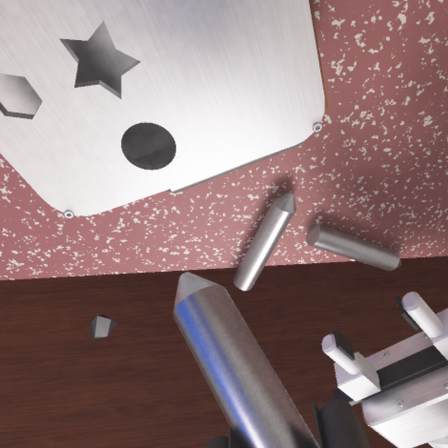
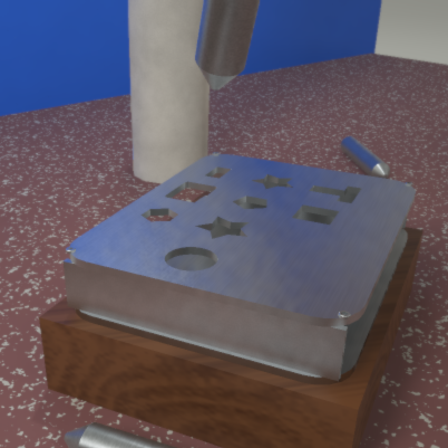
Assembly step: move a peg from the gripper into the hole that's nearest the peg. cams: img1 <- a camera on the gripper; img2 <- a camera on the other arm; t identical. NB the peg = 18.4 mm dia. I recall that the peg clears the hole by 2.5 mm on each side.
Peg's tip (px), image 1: (184, 275)
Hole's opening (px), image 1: (149, 147)
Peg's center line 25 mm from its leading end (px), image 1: (220, 340)
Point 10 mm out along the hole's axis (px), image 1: (148, 160)
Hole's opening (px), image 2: (191, 258)
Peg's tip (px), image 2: (215, 86)
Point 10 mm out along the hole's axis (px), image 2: (191, 237)
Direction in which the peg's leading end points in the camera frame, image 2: [-0.16, 0.62, 0.77]
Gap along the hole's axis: 75.9 mm
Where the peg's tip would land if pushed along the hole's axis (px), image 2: (210, 267)
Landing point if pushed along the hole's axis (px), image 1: (177, 146)

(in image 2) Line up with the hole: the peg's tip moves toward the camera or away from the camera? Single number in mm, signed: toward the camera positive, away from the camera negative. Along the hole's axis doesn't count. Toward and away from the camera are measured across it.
-8.3

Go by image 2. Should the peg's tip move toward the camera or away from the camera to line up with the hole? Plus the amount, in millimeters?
8.3 mm away

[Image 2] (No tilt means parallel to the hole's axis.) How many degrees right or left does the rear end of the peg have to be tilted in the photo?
8° left.

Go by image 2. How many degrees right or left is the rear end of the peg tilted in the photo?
8° right.

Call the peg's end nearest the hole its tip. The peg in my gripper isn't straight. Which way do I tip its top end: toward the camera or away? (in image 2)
Away from the camera.

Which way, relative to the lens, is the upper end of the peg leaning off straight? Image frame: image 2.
Toward the lens

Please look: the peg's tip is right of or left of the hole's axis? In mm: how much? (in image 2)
8.7 mm right

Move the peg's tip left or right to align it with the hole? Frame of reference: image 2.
Left

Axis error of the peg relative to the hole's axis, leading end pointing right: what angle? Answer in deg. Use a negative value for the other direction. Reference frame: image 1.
-23

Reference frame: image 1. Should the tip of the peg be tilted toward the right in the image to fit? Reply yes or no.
yes
